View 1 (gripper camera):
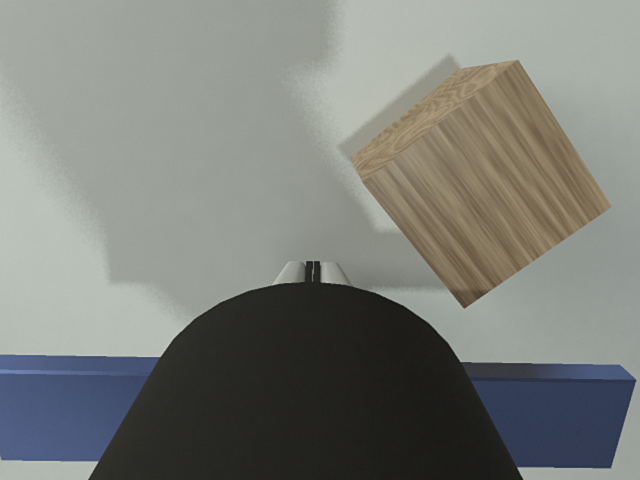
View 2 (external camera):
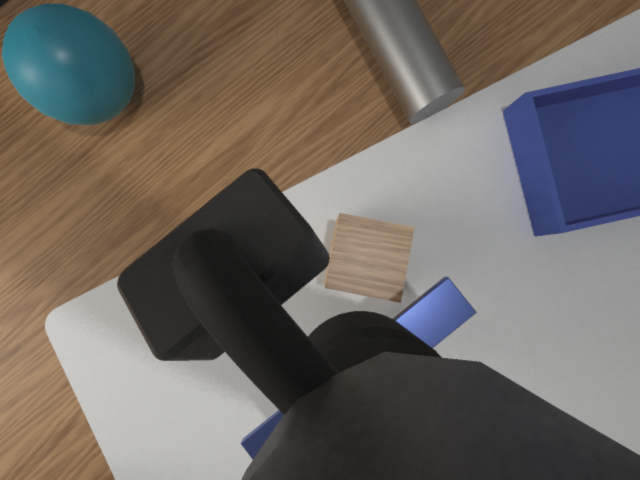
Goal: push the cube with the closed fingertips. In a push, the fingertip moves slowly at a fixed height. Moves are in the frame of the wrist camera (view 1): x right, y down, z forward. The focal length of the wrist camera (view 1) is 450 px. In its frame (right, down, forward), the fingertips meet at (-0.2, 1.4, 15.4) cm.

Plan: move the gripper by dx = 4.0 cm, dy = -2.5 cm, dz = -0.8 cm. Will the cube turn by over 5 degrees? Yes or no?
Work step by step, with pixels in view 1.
The push goes from (312, 281) to (437, 205).
In view 1, it goes mostly right.
The center of mass is at (461, 178). Projected to the push's height, it's at (450, 172).
The push's line passes below the center of mass.
Pushing right, below the center of mass, turns it counterclockwise.
Answer: Yes

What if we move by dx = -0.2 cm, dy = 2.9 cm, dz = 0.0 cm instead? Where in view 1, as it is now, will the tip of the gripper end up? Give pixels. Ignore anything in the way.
(306, 367)

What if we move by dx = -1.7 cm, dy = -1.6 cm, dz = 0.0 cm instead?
(263, 234)

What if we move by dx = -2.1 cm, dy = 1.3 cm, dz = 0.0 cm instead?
(251, 320)

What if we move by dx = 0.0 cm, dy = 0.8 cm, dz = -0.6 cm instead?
(312, 305)
